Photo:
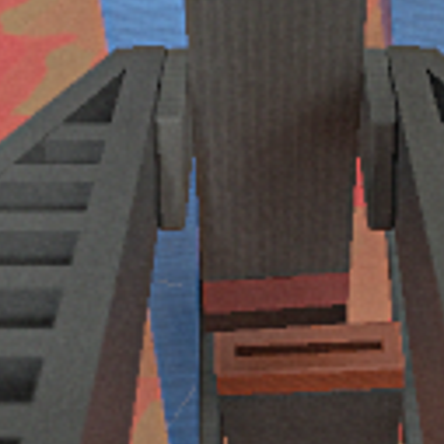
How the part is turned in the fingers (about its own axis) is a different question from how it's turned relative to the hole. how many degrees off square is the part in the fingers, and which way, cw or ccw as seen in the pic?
5° ccw
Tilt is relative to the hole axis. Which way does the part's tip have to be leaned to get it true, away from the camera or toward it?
Away
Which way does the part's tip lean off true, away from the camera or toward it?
Toward
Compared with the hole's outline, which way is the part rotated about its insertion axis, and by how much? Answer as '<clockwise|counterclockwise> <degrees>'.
counterclockwise 3
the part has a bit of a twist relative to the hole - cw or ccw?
ccw
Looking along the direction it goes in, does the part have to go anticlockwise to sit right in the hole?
No
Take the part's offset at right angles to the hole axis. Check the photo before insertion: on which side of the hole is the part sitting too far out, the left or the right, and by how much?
The left, 3 mm
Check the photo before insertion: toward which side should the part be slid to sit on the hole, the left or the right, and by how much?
The right, 3 mm
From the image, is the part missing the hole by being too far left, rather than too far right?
Yes
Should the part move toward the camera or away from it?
toward
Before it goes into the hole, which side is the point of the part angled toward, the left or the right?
It's angled toward the left.
